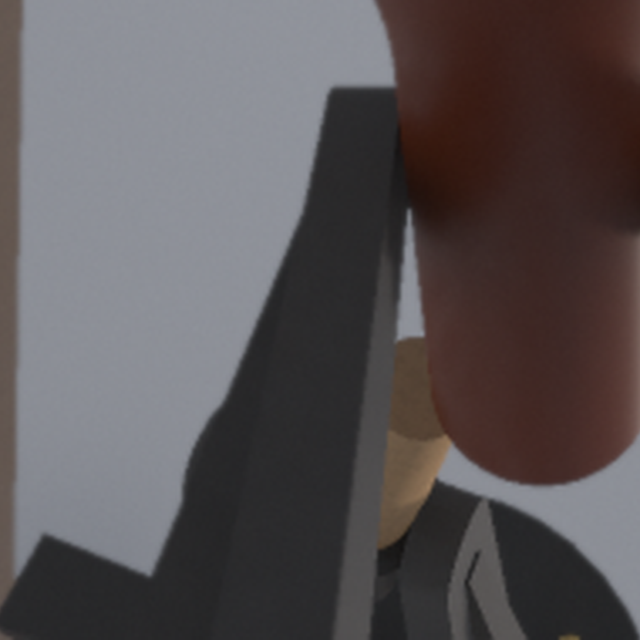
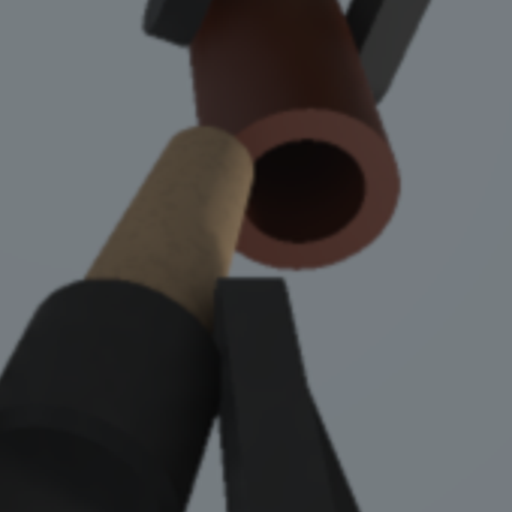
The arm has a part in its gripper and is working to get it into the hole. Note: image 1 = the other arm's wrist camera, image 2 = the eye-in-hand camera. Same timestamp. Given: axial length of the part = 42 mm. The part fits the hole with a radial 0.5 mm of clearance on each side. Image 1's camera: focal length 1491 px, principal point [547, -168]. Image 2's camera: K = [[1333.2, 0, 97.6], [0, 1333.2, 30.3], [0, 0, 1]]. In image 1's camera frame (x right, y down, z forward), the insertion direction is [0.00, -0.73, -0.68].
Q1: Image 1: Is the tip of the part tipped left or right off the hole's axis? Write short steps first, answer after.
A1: Tip at [420, 387]
10 mm back along its center line: [396, 428]
If it were straight, that would be at [427, 442]
The difference has a component of 30.0 px left
At about 11.57 px/mm, that's 30.0 / 11.57 = 2.6 mm
Its tail end leans asin(2.6 / 10) = 15° that way, so its tip points right
=> right
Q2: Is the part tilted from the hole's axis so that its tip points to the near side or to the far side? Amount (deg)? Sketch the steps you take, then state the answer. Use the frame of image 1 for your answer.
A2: Tip at [420, 387]
10 mm back along its center line: [396, 428]
If it were straight, that would be at [427, 442]
The difference has a component of 14.5 px to the far side
At about 11.19 px/mm, that's 14.5 / 11.19 = 1.3 mm
Its tail end leans asin(1.3 / 10) = 7° that way, so its tip points to the near side
=> 7 degrees to the near side
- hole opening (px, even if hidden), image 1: [542, 374]
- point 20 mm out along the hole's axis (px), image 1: [543, 481]
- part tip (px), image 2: [207, 166]
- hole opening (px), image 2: [303, 192]
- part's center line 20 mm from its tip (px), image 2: [151, 297]
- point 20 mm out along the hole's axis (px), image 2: [335, 330]
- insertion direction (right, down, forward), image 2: [0.00, -0.46, 0.89]
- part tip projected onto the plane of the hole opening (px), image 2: [206, 157]
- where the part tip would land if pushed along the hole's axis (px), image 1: [419, 379]
